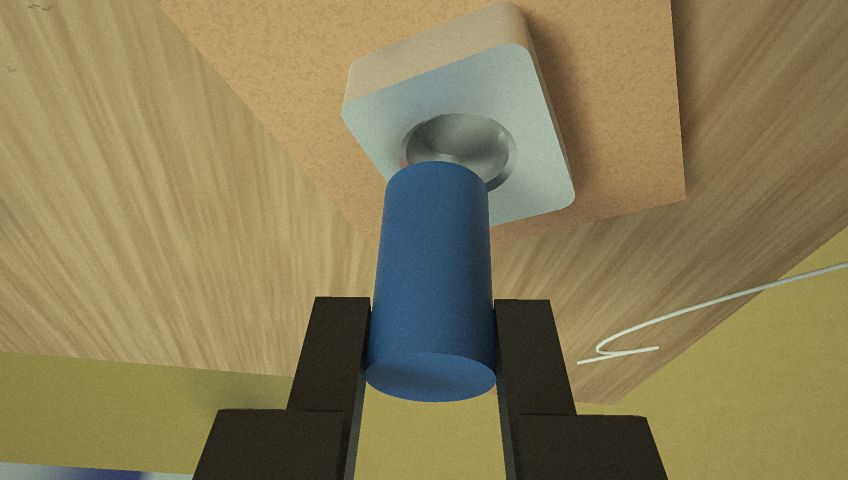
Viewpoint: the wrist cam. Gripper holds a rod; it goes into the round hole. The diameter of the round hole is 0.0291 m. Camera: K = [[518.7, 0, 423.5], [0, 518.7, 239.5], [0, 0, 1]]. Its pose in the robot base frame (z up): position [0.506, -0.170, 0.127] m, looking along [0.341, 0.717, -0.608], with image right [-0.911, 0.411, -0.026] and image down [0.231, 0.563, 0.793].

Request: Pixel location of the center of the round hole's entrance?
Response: (457, 159)

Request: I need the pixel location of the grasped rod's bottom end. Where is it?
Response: (436, 197)

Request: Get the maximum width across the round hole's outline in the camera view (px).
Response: 104

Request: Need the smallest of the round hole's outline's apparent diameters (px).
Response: 76

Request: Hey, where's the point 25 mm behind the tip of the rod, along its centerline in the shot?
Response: (433, 273)

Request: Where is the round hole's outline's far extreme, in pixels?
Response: (456, 194)

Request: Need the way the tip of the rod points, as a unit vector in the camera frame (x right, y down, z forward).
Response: [0.04, -0.81, 0.59]

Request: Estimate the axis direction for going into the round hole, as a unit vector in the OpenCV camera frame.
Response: [0.03, -0.79, 0.61]

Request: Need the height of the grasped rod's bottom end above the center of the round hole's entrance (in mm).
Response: 9.3

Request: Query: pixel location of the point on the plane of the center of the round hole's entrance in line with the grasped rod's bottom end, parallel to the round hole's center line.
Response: (436, 173)

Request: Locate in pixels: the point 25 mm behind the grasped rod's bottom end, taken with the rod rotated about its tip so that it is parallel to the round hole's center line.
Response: (435, 272)

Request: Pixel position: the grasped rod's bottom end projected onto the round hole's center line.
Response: (458, 183)

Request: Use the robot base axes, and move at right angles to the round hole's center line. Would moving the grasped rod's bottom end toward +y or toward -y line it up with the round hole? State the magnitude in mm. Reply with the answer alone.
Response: 2.9 mm -y

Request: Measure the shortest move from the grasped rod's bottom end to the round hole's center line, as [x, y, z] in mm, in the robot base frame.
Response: [-7.6, -2.9, 0.0]

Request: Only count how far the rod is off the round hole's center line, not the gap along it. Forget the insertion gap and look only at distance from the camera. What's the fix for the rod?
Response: Move it toward the camera.

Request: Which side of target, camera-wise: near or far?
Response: Far.

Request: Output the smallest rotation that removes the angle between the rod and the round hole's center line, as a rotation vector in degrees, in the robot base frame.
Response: [1, -1, 0]

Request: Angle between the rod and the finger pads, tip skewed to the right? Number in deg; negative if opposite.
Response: 1
